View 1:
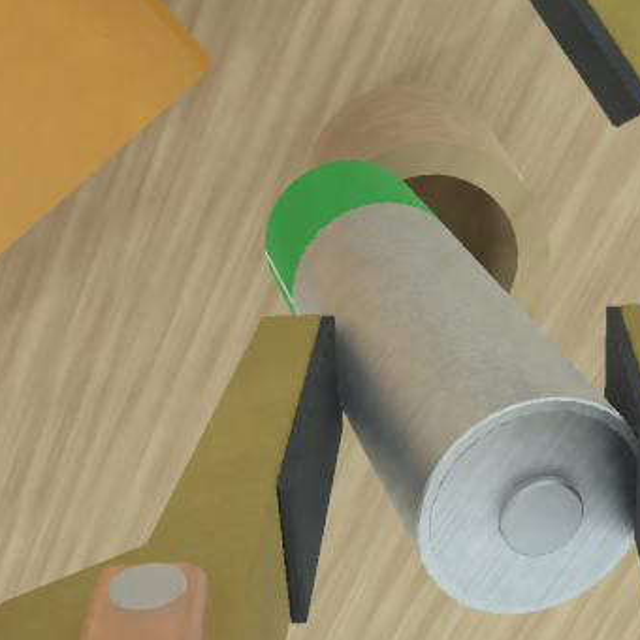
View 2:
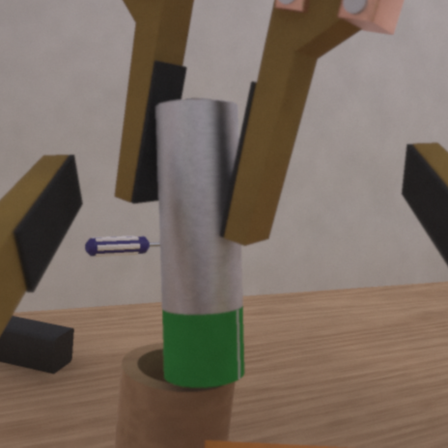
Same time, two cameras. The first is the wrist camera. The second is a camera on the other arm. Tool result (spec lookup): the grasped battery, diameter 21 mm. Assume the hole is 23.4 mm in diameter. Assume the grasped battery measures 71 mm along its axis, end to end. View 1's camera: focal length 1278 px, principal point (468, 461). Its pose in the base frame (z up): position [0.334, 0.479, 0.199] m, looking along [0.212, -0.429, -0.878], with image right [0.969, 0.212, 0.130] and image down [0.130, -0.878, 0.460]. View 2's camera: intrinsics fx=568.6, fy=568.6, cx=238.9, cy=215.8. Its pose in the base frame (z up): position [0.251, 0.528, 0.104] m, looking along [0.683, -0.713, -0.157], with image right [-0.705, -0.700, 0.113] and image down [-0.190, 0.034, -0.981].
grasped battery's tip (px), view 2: (204, 375)
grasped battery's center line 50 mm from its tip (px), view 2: (199, 183)
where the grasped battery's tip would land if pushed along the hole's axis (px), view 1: (344, 234)
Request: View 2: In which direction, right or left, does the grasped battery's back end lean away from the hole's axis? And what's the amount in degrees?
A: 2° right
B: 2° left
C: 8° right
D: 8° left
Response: D
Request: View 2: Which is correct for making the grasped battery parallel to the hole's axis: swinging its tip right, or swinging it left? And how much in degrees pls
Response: left, 8°
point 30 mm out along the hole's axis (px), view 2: (190, 260)
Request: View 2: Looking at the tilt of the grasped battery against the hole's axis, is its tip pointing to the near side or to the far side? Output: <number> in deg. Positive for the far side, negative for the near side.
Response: -8
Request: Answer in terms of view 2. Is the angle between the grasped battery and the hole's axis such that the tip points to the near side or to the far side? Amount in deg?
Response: near side, 8°
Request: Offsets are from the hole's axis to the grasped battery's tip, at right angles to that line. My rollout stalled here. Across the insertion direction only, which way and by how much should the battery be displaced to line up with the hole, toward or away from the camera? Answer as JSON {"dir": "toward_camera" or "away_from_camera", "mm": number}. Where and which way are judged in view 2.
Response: {"dir": "away_from_camera", "mm": 9.9}
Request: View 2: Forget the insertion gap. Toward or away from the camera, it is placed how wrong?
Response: Too much toward the camera
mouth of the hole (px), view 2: (179, 364)
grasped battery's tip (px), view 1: (345, 239)
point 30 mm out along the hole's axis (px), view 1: (459, 347)
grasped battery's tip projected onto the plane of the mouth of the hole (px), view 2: (203, 383)
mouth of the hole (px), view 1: (431, 261)
